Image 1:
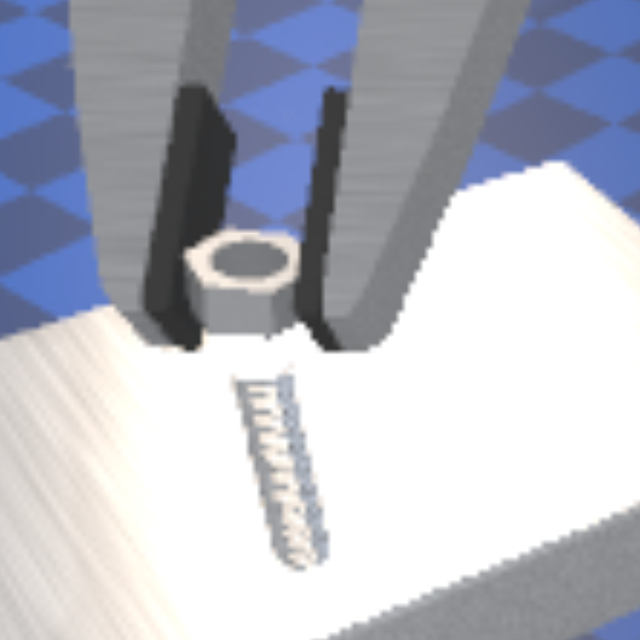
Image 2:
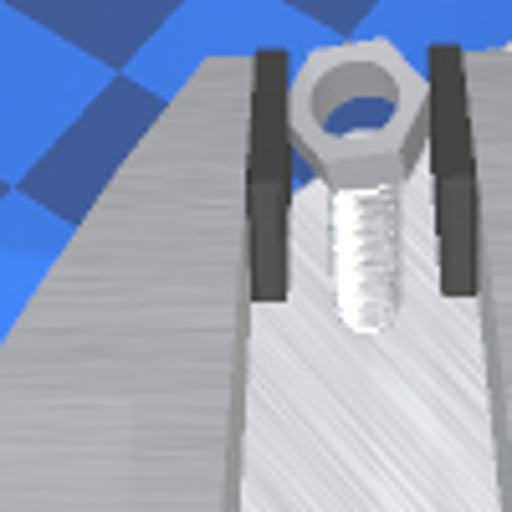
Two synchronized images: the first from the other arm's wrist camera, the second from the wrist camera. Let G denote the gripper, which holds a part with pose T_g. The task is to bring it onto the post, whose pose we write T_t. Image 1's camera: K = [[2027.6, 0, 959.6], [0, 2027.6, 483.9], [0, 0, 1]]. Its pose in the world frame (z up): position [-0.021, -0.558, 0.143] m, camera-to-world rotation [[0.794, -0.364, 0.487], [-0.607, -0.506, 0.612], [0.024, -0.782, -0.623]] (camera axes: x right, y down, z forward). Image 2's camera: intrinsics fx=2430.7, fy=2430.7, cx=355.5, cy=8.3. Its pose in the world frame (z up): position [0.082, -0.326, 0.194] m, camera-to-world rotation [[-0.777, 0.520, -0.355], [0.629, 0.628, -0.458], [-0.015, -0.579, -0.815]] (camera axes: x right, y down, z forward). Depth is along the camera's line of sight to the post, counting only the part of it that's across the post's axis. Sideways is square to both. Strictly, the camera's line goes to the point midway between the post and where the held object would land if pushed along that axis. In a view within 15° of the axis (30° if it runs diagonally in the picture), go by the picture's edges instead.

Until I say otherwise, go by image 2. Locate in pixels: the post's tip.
(364, 160)
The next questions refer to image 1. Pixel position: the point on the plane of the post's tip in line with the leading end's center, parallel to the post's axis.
(262, 357)
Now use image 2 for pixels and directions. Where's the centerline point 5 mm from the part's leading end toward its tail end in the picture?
(354, 100)
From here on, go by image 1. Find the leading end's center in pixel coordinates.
(251, 309)
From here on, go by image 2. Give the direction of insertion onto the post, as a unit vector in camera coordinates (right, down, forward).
[0.02, 0.58, 0.82]
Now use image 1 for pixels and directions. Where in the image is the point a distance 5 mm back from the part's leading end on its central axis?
(249, 260)
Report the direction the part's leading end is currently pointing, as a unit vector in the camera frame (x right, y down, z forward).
[-0.16, 0.79, 0.59]
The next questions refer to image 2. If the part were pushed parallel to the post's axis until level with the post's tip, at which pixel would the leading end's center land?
(365, 170)
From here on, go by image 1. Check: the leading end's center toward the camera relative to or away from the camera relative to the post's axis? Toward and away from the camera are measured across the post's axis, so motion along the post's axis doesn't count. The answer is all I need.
Away
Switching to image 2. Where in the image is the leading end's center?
(365, 134)
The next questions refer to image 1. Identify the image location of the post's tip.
(260, 363)
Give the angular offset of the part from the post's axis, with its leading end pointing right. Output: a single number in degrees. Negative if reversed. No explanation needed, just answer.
-8
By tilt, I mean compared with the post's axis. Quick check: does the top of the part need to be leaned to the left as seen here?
Yes.
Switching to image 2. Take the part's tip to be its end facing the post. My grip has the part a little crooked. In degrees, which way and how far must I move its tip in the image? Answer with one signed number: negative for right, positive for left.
8°
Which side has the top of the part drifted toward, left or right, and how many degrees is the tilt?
Left, 8°
